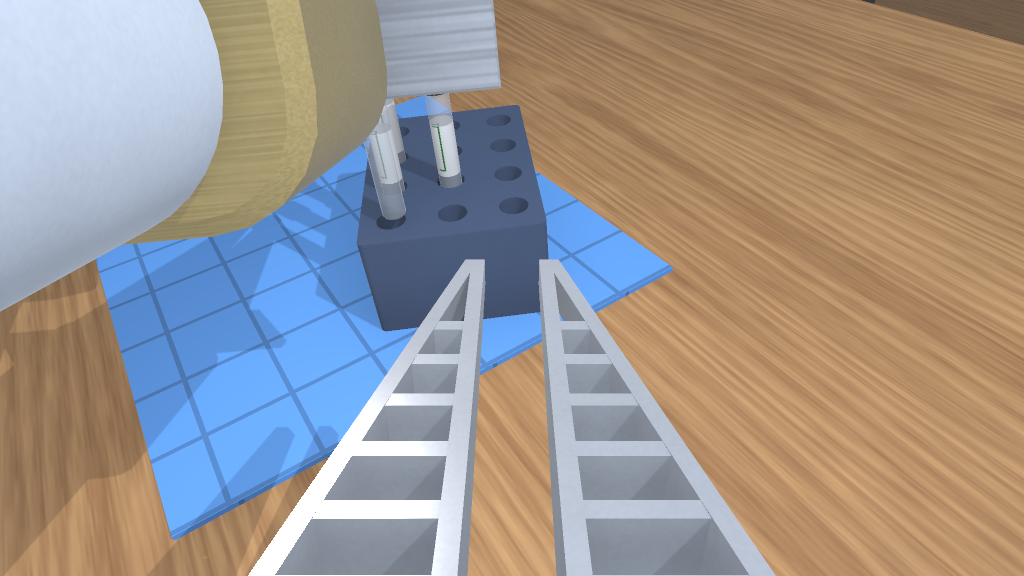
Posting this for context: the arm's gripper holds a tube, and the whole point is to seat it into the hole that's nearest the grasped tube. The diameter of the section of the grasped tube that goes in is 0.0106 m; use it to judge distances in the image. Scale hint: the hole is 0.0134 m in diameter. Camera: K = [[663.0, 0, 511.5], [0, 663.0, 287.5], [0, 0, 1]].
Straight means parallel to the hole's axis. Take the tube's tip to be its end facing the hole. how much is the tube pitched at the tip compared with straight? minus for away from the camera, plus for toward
+2°
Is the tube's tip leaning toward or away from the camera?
It's leaning toward the camera.
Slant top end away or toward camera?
toward
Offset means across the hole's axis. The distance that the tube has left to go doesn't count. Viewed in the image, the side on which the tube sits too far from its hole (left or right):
Right
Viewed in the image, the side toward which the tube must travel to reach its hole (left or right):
Left
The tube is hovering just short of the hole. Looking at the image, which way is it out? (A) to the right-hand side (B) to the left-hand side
A
